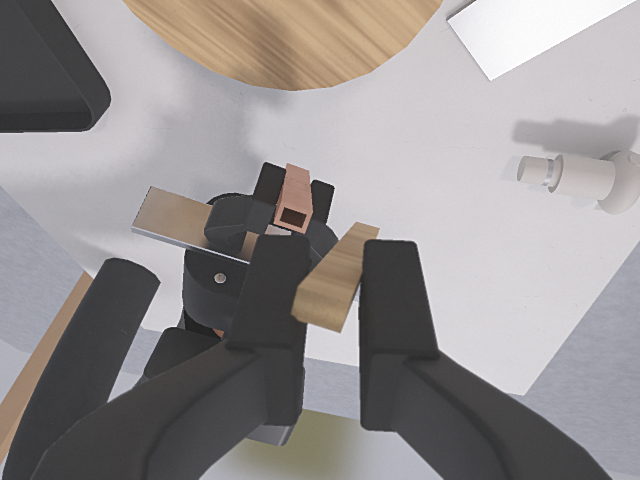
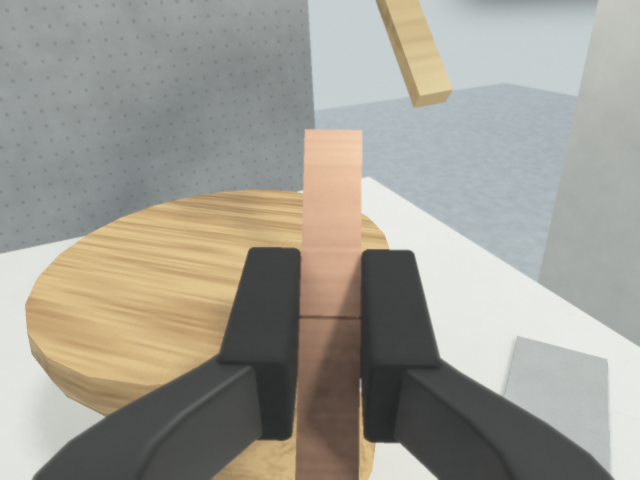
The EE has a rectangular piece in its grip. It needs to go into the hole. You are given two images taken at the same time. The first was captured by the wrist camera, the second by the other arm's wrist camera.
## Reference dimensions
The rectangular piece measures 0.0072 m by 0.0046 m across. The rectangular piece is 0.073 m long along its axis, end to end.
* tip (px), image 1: (365, 232)
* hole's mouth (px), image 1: (293, 217)
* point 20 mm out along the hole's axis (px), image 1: (292, 240)
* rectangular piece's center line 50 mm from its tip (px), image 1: (342, 271)
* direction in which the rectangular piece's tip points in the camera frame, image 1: [0.17, -0.16, 0.97]
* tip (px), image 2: (433, 99)
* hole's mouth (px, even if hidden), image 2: (333, 137)
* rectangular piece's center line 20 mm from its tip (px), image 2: (404, 20)
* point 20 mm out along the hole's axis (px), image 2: (335, 40)
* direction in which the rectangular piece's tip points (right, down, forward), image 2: [0.26, 0.93, -0.25]
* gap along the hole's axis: 11 mm
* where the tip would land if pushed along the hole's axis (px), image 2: (433, 151)
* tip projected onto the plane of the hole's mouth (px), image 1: (361, 220)

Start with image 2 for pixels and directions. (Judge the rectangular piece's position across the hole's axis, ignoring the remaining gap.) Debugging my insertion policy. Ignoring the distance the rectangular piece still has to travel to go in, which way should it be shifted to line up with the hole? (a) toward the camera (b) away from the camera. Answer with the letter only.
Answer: a

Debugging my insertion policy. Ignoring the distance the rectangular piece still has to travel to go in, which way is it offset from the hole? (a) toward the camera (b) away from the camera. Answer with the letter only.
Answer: b

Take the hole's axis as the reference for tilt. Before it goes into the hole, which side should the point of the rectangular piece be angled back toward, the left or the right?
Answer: It should be angled back toward the left.

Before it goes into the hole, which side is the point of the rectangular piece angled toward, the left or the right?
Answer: It's angled toward the right.

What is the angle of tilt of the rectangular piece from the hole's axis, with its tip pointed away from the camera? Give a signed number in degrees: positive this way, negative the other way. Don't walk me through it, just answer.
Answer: -4

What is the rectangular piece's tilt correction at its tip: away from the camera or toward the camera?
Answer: The tip needs 4° away from the camera.

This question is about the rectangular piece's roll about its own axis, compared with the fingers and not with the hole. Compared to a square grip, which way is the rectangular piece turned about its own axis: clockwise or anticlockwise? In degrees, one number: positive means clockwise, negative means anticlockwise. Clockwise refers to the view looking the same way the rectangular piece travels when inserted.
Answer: +12

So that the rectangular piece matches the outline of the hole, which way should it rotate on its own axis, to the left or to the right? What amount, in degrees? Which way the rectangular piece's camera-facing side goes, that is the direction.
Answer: left, 6°

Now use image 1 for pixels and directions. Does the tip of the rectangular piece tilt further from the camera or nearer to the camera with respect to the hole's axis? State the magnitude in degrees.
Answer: further, 14°

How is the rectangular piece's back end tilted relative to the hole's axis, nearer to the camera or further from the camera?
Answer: nearer
